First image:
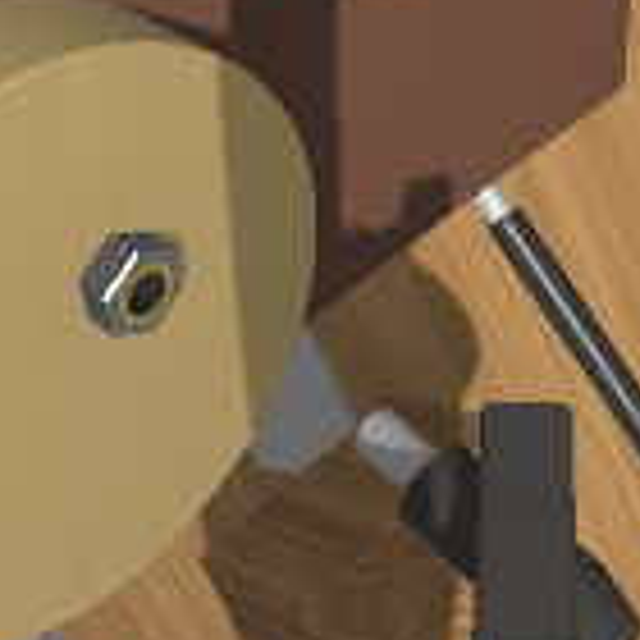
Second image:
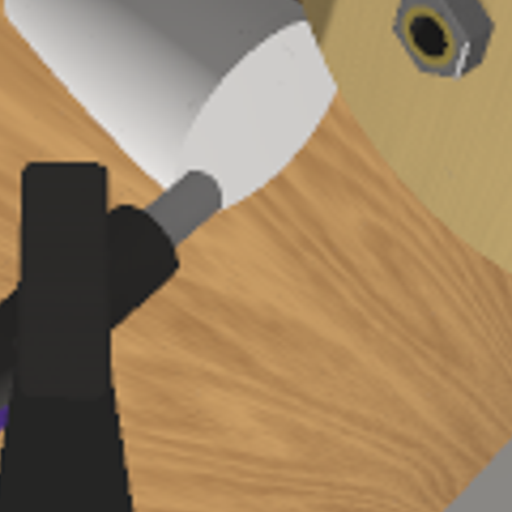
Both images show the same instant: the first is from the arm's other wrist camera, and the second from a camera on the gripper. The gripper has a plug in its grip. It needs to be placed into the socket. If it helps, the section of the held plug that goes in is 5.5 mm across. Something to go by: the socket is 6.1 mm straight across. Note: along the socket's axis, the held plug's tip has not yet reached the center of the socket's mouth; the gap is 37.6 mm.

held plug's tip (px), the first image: x=370, y=426
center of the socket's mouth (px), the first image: x=146, y=293
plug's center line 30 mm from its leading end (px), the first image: x=566, y=600
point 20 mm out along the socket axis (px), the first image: x=257, y=370
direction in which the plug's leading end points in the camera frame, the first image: [-0.67, -0.58, 0.46]
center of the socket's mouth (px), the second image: x=428, y=36
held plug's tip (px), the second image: x=208, y=186
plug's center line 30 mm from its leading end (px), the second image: x=21, y=346
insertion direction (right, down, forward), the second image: [0.79, -0.48, 0.38]
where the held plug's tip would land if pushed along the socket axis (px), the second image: x=421, y=51
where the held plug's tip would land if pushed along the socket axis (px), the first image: x=145, y=273
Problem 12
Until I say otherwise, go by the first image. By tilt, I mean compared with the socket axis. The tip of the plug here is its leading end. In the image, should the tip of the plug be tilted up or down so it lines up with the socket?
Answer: down
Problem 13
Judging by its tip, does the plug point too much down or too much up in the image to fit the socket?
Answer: up
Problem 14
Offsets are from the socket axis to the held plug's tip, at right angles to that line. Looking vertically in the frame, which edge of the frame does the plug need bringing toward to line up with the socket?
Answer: The bottom edge
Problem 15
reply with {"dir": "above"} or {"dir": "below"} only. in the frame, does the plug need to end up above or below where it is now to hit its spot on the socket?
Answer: {"dir": "below"}
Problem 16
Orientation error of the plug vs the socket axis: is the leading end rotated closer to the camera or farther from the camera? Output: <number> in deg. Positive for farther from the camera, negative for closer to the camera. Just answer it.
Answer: 5
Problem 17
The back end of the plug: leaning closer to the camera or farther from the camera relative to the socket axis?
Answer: closer
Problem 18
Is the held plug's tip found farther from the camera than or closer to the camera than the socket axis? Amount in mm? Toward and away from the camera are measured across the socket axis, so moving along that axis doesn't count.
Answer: closer, 2.4 mm
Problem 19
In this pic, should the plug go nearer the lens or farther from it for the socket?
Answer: Farther
